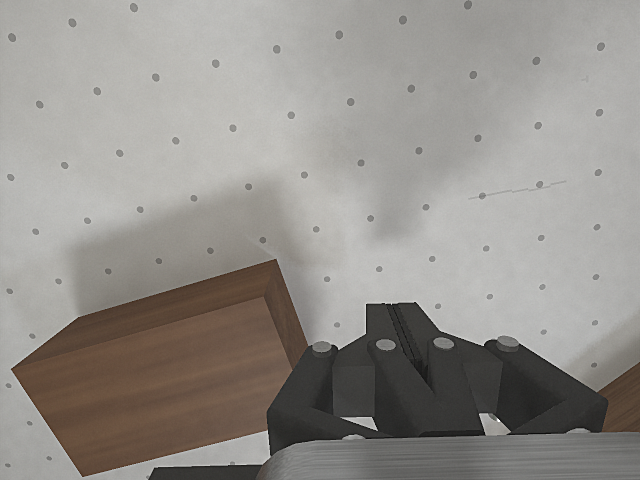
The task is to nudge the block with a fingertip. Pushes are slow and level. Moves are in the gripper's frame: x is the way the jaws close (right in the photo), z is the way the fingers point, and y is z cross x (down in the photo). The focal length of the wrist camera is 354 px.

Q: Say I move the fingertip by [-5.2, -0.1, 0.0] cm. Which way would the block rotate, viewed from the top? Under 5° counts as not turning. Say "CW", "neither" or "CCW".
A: CCW

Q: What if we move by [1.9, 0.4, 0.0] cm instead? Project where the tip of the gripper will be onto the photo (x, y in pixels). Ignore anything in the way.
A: [449, 333]

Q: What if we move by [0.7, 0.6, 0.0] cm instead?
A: [411, 339]

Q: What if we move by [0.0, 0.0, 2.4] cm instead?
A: [378, 291]

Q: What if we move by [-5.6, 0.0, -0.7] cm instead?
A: [206, 341]
